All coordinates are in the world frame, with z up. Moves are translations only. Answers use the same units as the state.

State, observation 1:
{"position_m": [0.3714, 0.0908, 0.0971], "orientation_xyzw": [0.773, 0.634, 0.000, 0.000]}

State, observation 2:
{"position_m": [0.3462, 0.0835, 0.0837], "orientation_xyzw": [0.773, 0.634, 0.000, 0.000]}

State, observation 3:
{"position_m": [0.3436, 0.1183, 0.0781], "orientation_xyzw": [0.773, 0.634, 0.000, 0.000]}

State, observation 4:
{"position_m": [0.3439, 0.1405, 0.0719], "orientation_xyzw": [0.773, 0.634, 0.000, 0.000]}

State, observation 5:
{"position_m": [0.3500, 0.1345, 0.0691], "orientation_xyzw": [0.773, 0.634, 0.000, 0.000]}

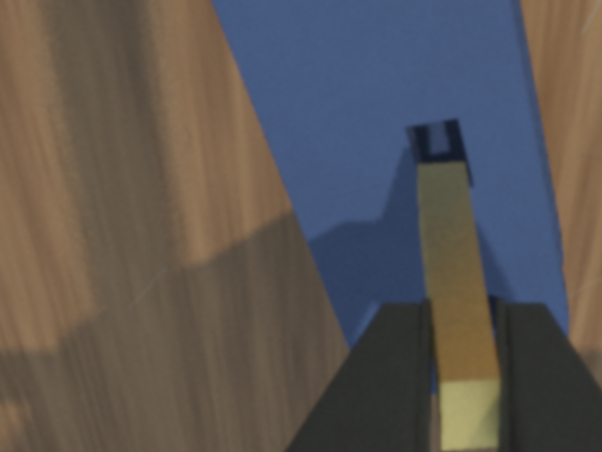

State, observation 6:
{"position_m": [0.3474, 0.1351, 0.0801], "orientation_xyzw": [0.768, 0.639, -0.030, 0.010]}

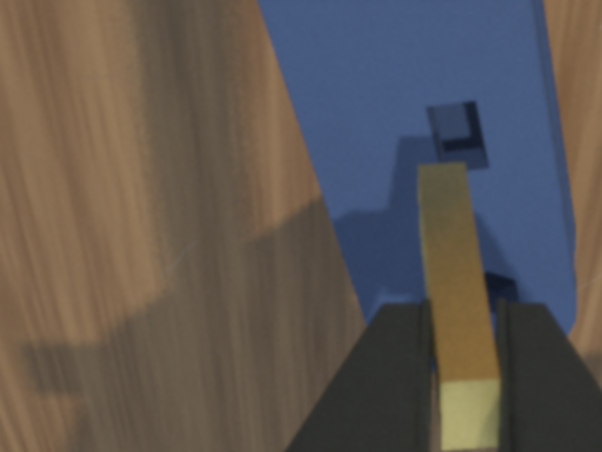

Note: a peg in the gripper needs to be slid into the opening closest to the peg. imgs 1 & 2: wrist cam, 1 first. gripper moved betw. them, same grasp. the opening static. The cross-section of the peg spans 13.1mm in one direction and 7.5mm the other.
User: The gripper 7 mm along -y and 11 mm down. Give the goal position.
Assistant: [0.3474, 0.1281, 0.0691]
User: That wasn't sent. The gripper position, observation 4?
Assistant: [0.3439, 0.1405, 0.0719]
